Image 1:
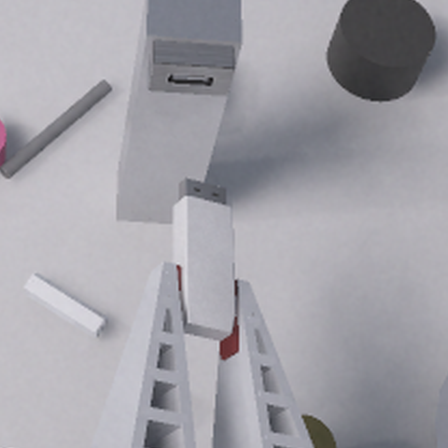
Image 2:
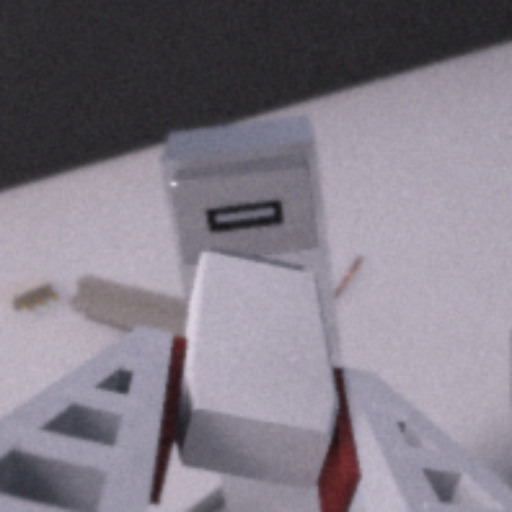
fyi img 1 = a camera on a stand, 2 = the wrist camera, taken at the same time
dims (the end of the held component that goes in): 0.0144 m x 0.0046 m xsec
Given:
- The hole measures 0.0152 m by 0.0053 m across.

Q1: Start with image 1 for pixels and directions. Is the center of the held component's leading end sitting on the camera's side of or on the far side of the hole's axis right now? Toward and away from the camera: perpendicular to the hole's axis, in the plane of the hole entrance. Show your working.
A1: Image 1: tip at [202, 185], hole at [190, 80]
Image 2: tip at [253, 268], hole at [244, 216]
Let g be the gap along the axis, d the offset away from image 1's camera, and s the offset to the right in image 1
s ≈ 3.4 mm
In image 1 it looks 32.8 mm out along the axis: 0.84 g + 0.54 d = 32.8
In image 2 it looks 7.9 mm out along the axis: 0.34 g + 0.9 d - 0.27 s = 7.9
Solving: g = 43.3 mm, d = -6.5 mm
Answer: camera's side
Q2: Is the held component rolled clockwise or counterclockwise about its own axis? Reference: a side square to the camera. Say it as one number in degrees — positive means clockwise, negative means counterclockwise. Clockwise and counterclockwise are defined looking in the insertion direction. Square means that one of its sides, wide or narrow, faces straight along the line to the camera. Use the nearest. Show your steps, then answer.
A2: Across its tip, its midline runs from [181, 180] to [222, 191]
Square to the camera, that would run from [179, 185] to [225, 185]
So it's rolled about 29° clockwise
Answer: 29
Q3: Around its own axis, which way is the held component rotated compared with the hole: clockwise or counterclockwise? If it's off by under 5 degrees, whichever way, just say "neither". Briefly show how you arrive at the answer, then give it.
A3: Across its tip, its midline runs from [181, 180] to [222, 191]
Matched to the hole, that would run from [179, 184] to [225, 187]
So it's rolled about 21° clockwise
Answer: clockwise
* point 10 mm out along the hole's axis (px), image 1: [190, 105]
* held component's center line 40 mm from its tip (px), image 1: [204, 308]
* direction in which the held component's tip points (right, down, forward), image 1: [0.05, -0.79, 0.62]
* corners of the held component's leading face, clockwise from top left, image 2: [209, 245], [303, 265], [296, 291], [203, 272]
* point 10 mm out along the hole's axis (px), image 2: [244, 234]
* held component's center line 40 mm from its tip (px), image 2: [254, 413]
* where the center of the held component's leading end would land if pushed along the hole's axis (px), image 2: [252, 181]
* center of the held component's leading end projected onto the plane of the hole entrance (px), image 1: [200, 69]
